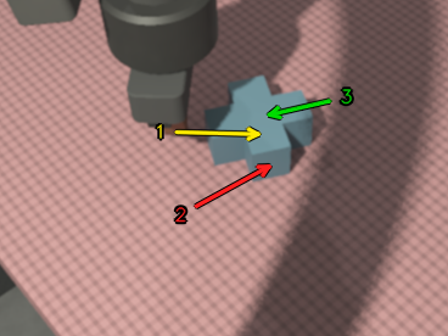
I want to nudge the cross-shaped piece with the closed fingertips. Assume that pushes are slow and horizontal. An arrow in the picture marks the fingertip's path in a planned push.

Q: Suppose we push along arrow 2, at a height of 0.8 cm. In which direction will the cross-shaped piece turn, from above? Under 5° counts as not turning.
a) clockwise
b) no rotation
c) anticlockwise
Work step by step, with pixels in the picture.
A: The push goes from [196, 206] to [269, 166].
In the picture, it goes mostly right.
The center of mass is at [258, 127]. Projected to the push's height, it's at [258, 134].
The push's line passes below the center of mass.
Pushing right, below the center of mass, turns it counterclockwise.
Answer: c
